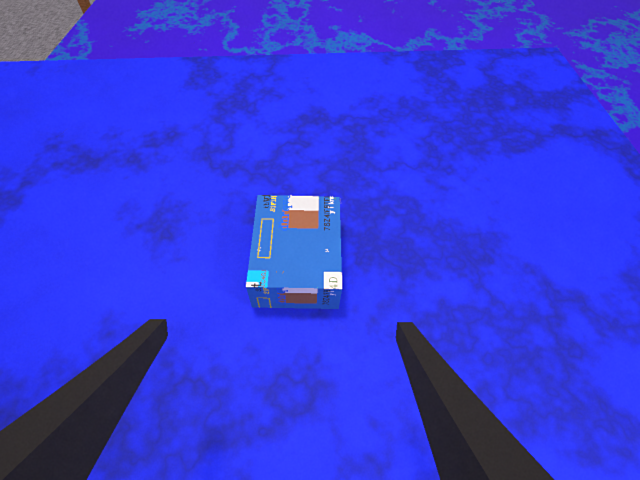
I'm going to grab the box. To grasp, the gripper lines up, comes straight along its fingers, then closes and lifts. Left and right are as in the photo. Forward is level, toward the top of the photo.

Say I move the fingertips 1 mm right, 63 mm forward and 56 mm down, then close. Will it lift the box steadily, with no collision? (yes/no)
yes

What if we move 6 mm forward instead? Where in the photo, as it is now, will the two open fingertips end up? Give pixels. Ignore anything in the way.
[170, 311] and [394, 314]

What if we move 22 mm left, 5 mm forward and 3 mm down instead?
[116, 315] and [337, 318]

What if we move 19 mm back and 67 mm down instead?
[199, 414] and [374, 415]

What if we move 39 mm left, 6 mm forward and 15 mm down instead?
[87, 325] and [295, 328]

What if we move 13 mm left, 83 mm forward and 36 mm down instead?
[194, 211] and [345, 213]

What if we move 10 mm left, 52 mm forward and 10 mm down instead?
[177, 229] and [360, 232]

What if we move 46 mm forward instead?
[190, 226] and [384, 229]

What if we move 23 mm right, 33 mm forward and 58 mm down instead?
[255, 308] and [411, 310]
